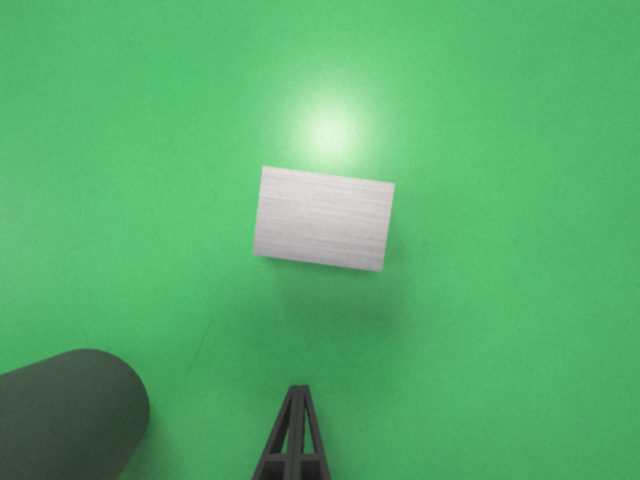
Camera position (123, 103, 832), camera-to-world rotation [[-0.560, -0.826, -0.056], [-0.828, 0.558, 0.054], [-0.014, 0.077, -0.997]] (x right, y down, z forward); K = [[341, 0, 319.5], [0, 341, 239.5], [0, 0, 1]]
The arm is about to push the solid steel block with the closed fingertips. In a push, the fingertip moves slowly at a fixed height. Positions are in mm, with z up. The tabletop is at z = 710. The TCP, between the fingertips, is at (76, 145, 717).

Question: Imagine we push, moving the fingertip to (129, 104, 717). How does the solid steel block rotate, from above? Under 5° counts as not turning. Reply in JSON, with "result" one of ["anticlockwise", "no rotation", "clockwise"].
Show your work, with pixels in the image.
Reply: The push goes from (299, 392) to (313, 202).
In the image, it goes mostly up.
The center of mass is at (322, 218).
The push's line passes left of the center of mass.
Pushing up, left of the center of mass, turns it clockwise.
Answer: {"result": "clockwise"}

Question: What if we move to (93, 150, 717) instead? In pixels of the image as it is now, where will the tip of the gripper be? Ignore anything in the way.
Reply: (261, 362)

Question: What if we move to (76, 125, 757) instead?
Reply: (357, 437)

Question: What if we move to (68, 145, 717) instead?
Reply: (314, 412)

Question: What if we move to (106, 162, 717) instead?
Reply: (210, 351)
